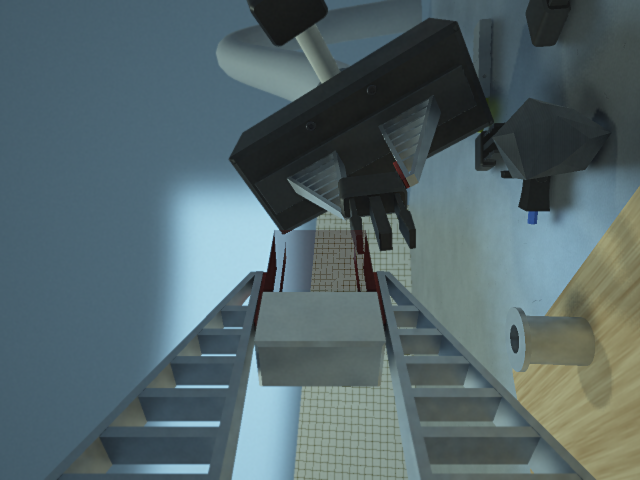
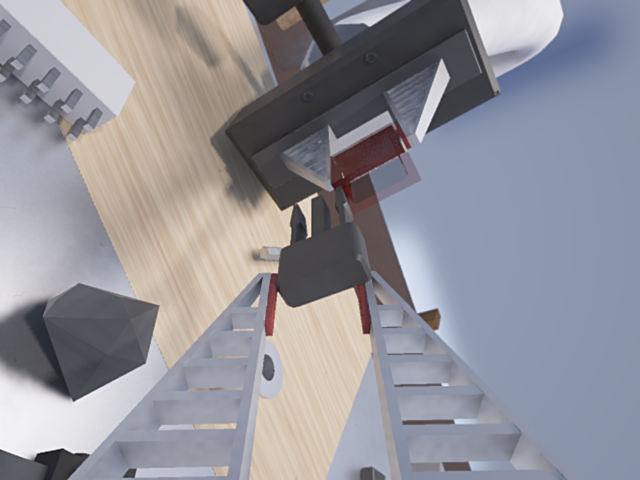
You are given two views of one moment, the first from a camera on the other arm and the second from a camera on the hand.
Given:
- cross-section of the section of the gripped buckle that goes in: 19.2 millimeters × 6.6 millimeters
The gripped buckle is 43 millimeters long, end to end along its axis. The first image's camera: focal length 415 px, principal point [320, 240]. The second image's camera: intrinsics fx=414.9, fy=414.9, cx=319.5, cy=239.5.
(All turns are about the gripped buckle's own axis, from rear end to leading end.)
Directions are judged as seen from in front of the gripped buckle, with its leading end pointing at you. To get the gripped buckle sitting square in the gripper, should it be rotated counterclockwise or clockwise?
Counterclockwise

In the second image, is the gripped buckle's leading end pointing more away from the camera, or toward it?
Away

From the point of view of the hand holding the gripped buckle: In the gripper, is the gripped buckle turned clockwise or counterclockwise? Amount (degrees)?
Counterclockwise, 24 degrees

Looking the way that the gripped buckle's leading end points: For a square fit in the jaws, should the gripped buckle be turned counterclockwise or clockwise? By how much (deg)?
Clockwise, 24 degrees

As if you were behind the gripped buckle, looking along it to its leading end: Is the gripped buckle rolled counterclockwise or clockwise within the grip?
Counterclockwise
